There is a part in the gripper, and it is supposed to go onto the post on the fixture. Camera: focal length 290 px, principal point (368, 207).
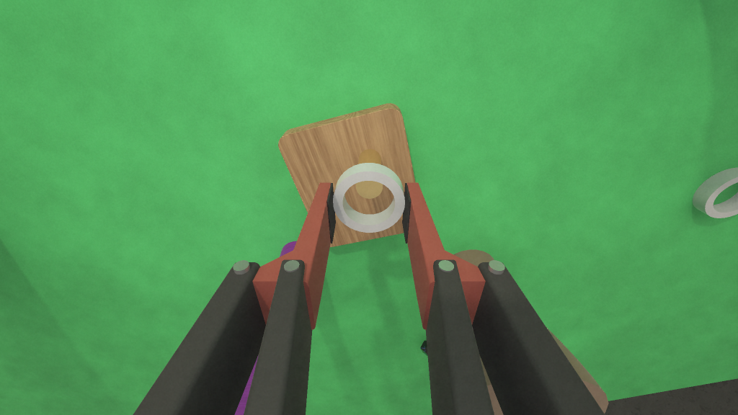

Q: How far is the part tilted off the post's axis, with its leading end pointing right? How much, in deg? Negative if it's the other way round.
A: 0.8
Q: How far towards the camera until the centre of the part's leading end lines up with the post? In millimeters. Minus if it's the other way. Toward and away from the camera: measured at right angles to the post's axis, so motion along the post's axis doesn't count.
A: 1.5
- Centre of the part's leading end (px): (369, 193)
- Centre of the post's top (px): (369, 187)
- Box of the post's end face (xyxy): [356, 175, 382, 198]
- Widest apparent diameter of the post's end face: 27 px
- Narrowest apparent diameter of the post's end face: 23 px
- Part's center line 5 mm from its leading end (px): (369, 199)
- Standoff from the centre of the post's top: 4.3 mm
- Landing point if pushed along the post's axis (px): (369, 189)
